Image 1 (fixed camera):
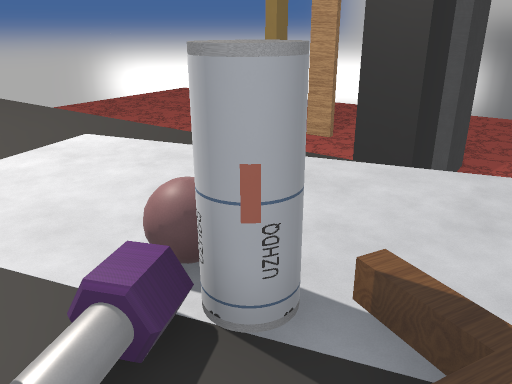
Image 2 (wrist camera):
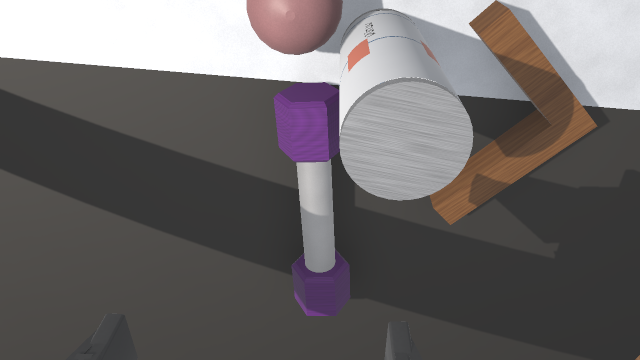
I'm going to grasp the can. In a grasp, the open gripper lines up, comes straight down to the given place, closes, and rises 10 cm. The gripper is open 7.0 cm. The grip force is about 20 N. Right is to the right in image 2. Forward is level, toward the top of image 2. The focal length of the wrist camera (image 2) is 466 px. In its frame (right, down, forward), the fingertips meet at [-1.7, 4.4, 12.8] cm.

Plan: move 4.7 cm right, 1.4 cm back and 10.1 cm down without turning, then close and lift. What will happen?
It slips out as the fingers close.
